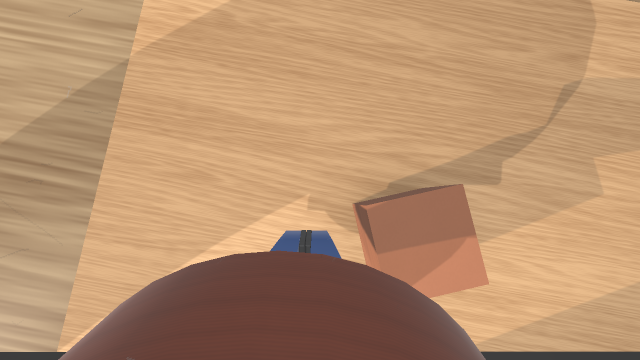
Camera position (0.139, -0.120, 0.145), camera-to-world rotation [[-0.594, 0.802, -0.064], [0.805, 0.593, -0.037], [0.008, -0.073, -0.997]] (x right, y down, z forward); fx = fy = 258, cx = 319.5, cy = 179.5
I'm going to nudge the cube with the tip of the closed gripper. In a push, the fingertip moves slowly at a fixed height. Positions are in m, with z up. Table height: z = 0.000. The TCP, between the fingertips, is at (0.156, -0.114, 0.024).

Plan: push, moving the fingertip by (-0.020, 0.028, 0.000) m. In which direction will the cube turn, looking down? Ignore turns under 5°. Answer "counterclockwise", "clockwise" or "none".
none

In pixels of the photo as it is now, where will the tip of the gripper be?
(380, 237)

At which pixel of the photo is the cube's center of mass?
(408, 237)

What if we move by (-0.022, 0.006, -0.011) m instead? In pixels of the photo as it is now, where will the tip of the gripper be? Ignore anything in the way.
(342, 205)
